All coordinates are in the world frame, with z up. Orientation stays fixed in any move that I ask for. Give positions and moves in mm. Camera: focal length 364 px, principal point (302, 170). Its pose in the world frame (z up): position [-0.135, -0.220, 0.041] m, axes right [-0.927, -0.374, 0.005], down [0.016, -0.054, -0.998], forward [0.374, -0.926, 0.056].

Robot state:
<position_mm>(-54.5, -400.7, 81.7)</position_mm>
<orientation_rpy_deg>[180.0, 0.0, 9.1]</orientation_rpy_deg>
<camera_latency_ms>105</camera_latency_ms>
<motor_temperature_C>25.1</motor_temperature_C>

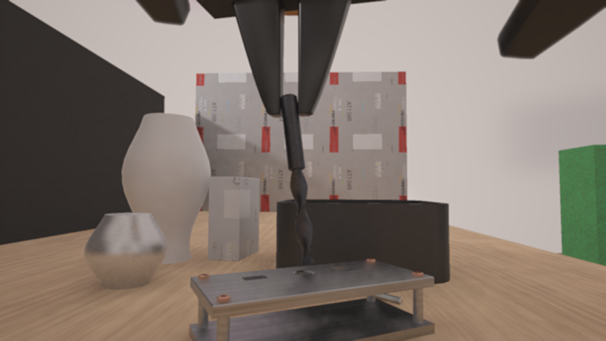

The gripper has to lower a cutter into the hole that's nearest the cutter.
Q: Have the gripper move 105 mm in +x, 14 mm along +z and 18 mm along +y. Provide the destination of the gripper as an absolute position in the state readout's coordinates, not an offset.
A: (50.5, -382.7, 95.7)
